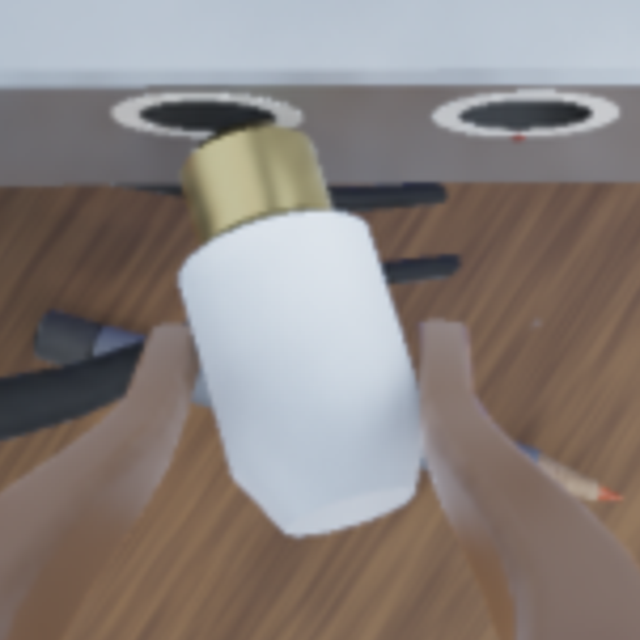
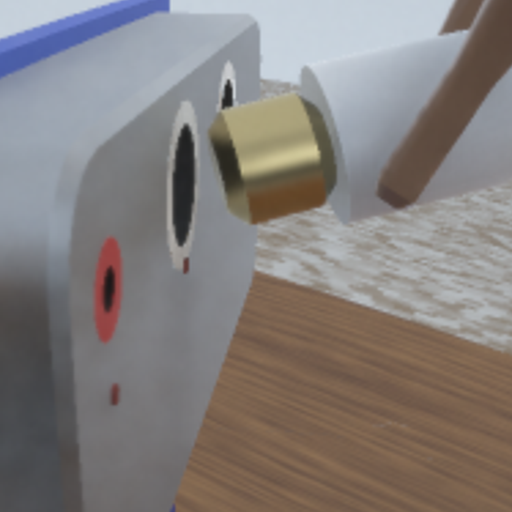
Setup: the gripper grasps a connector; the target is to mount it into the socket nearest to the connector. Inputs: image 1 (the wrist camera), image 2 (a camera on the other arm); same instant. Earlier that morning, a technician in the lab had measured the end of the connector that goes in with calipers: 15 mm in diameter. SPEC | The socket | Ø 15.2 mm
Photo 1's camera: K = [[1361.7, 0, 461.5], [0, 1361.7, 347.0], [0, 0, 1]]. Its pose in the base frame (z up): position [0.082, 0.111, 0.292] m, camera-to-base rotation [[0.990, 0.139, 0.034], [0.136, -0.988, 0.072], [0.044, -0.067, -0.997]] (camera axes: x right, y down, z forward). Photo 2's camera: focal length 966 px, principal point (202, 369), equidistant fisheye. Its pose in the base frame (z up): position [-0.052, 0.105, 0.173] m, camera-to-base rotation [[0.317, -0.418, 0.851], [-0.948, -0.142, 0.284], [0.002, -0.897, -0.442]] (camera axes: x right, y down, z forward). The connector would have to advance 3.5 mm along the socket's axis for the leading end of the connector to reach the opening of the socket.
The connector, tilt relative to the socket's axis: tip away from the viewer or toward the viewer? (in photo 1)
Away

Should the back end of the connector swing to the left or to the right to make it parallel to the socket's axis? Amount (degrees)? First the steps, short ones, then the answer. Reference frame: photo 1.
Tip at (241, 145)
30 mm back along its center line: (315, 395)
If it were straight, that would be at (242, 418)
The difference has a component of 70.3 px to the right
At about 9.47 px/mm, that's 70.3 / 9.47 = 7.4 mm
Its back end leans asin(7.4 / 30) = 14° that way, so its tip points to the left
So: Left, 14 degrees

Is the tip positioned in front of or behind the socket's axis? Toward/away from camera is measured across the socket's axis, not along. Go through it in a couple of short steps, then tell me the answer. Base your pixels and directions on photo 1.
Photo 1: tip at (241, 145), socket at (208, 116)
Photo 2: tip at (217, 172), socket at (183, 185)
Let g be the gap along the axis, d the offset away from photo 1's camera, and s the offset to the right in photo 1
s ≈ 3.6 mm
In photo 1 it looks 3.1 mm out along the axis: 0.97 g + 0.23 d = 3.1
In photo 2 it looks -1.8 mm across the axis (down is positive): 0.99 d - 0.14 s = -1.8
Solving: g = 3.5 mm, d = -1.3 mm
So: In front
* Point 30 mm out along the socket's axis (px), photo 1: (208, 386)
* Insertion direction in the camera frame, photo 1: [-0.01, -1.00, 0.07]
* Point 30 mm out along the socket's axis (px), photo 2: (431, 200)
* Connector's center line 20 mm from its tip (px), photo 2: (369, 134)
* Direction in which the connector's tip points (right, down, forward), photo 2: [-0.97, 0.26, 0.00]
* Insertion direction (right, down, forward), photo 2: [-0.99, -0.08, 0.15]
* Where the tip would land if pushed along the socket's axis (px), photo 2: (189, 171)
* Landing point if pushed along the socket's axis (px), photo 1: (241, 114)
